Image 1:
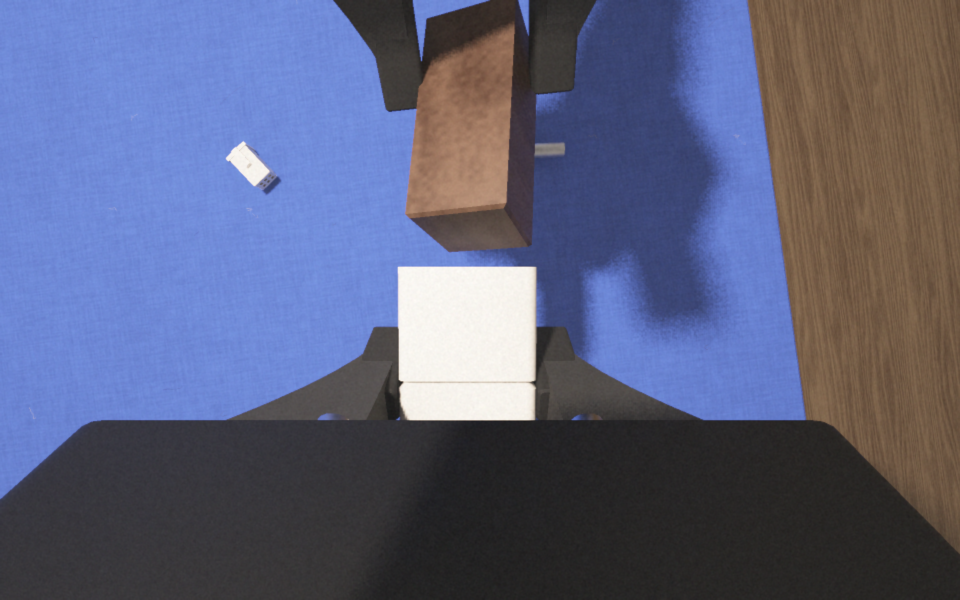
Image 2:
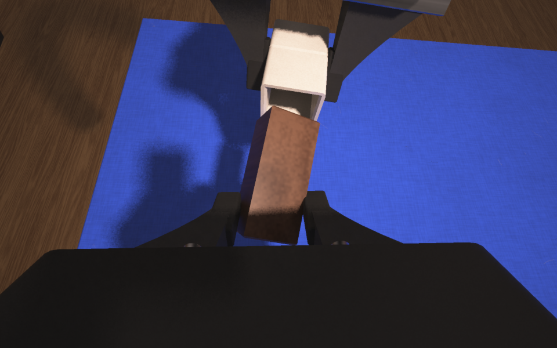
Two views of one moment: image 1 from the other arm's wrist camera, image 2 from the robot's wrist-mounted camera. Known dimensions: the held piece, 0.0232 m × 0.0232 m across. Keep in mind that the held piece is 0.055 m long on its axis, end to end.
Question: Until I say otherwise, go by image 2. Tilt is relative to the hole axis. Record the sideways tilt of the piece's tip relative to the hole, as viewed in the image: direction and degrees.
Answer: Right, 4°
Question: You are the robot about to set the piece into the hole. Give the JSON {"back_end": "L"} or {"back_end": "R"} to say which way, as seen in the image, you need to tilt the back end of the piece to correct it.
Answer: {"back_end": "R"}
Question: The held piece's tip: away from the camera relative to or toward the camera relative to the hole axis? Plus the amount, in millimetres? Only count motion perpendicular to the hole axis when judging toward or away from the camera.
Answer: 2.2 mm toward
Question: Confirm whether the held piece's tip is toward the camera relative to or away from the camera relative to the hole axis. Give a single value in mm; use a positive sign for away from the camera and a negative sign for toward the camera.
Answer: -2.2
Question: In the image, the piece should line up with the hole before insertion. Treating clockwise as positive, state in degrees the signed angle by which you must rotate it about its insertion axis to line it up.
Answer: -20°
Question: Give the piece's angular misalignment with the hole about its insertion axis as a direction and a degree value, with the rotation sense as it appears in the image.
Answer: clockwise 20 deg
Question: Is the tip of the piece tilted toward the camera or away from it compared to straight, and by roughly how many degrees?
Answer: Toward the camera, 16°
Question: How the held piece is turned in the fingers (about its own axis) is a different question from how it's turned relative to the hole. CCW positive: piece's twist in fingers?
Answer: -22°
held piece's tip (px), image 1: [472, 233]
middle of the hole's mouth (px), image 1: [469, 268]
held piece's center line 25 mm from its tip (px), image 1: [478, 140]
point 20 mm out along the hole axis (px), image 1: [468, 185]
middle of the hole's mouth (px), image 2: [289, 110]
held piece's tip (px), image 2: [286, 120]
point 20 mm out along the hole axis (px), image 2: [285, 144]
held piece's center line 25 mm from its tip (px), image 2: [275, 171]
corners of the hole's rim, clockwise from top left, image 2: [266, 88], [319, 97], [309, 127], [265, 121]
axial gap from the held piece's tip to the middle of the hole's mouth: 8.3 mm
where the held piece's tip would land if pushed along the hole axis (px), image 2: [288, 106]
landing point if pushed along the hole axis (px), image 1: [472, 268]
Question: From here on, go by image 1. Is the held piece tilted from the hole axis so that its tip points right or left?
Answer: left
